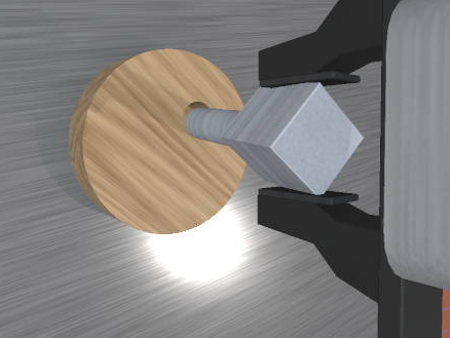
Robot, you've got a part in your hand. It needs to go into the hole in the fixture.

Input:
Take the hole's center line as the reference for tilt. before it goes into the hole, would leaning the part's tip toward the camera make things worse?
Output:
no

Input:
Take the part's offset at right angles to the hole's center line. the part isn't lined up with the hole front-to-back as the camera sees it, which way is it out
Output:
forward, toward the camera

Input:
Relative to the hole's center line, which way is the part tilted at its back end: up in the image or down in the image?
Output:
down

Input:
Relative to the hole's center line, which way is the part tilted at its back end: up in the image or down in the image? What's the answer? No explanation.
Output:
down

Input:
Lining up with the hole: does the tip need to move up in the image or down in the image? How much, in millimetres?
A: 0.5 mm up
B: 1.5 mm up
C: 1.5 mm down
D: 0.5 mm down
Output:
B

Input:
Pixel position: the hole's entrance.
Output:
(197, 119)

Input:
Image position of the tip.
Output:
(198, 122)

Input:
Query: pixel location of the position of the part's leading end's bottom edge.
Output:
(197, 133)

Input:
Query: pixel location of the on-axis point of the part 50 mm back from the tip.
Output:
(254, 131)

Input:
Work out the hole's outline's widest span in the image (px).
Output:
36 px

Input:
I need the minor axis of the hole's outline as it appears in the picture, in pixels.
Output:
30 px

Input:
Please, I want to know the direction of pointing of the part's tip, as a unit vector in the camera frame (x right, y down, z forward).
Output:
[-0.46, -0.11, 0.88]

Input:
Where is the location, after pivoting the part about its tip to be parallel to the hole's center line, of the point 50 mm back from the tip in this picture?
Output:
(272, 124)

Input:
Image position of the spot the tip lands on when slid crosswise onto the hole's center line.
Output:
(200, 119)

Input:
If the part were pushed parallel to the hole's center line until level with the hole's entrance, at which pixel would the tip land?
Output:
(195, 122)

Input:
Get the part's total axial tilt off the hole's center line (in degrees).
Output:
9 degrees
